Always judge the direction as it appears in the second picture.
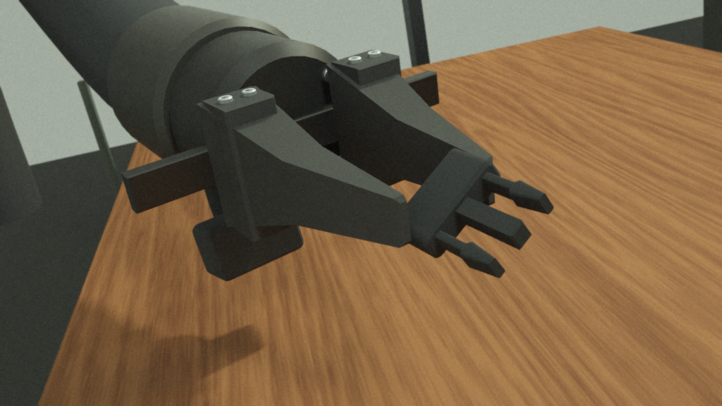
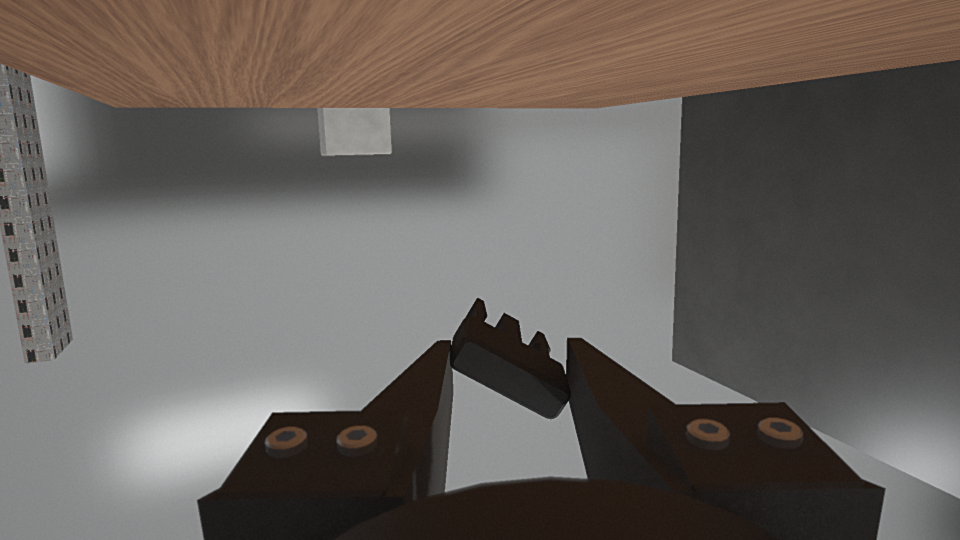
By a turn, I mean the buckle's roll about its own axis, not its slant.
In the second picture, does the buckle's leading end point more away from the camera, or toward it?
Away
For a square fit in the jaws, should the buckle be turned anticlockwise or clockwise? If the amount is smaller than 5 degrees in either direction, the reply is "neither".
Anticlockwise
